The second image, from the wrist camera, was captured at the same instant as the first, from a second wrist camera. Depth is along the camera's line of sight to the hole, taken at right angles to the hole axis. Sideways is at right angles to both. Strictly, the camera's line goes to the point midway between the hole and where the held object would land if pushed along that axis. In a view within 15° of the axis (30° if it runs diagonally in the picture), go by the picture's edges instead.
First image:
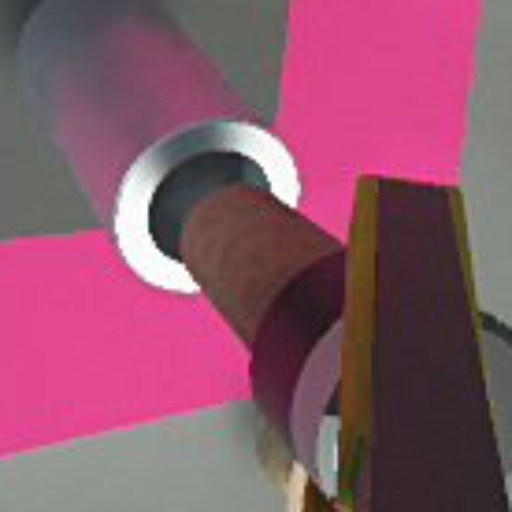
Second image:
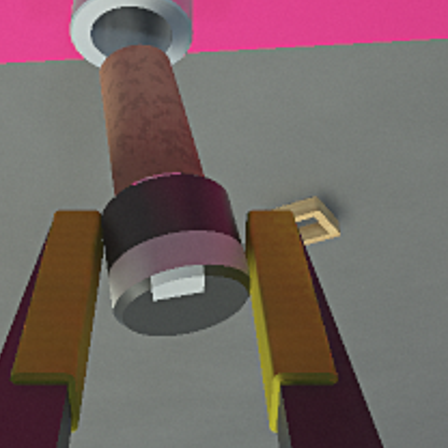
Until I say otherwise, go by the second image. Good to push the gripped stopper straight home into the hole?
No. Tilt the gripped stopper's back end 10 degrees to the left and 3 degrees away from the viewer, pivoting on its tip. Shift the gripped stopper 0.9 mm to the left. Then slide it straight in.
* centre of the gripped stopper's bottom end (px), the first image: x=236, y=239
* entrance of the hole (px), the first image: x=210, y=208
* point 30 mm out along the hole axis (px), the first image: x=328, y=371
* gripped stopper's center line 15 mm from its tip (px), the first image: x=293, y=293
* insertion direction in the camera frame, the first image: [-0.45, -0.44, 0.78]
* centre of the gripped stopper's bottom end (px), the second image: x=135, y=70
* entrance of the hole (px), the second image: x=131, y=36
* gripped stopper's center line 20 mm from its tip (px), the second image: x=156, y=169
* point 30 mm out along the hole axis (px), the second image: x=124, y=185
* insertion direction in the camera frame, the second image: [0.00, -0.79, 0.62]
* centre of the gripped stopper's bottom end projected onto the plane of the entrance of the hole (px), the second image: x=137, y=35
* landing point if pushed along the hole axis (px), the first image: x=208, y=201
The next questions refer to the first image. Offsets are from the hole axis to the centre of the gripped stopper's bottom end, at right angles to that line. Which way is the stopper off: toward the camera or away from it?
Toward the camera, 0.9 mm.
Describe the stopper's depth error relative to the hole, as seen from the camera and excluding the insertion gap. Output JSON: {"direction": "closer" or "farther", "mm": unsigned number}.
{"direction": "closer", "mm": 0.9}
